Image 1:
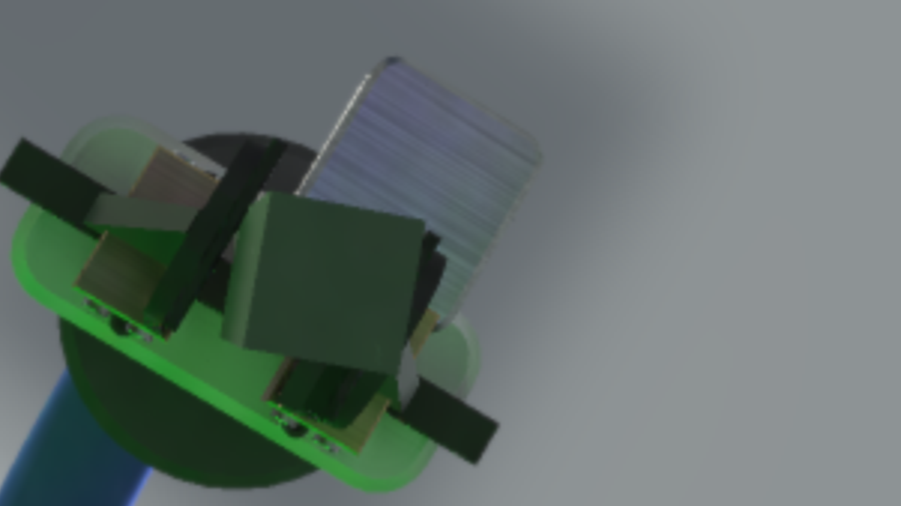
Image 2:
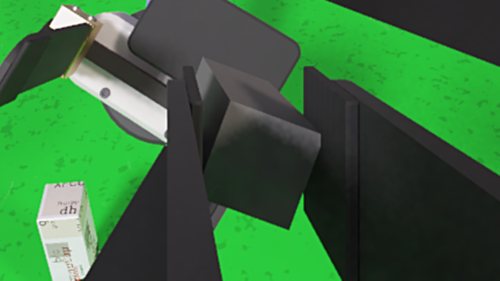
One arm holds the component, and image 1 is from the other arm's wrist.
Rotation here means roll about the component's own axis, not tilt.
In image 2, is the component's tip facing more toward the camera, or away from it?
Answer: Away

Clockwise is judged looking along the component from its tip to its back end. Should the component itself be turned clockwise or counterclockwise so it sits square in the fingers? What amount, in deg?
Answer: Clockwise, 21 degrees
